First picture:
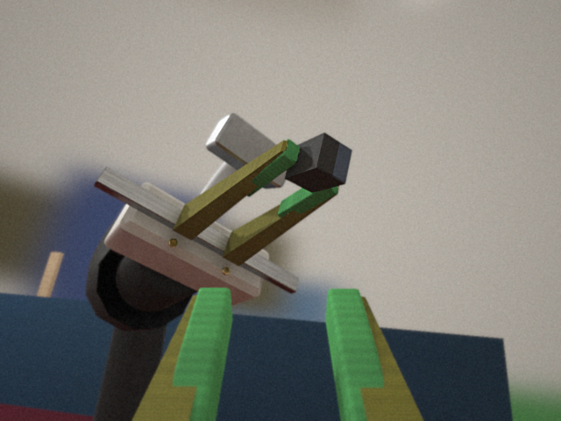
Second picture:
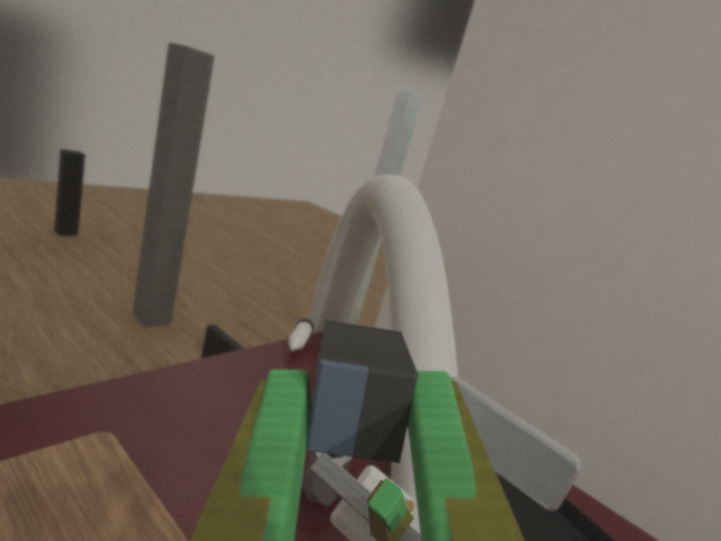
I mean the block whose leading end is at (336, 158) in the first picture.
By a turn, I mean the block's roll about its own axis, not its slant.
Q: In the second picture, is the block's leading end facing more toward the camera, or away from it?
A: away
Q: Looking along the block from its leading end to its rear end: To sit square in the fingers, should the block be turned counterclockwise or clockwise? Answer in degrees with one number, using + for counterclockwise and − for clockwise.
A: -9
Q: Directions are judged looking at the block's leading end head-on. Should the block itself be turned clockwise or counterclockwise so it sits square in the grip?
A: clockwise
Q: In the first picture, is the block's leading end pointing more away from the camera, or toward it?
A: toward
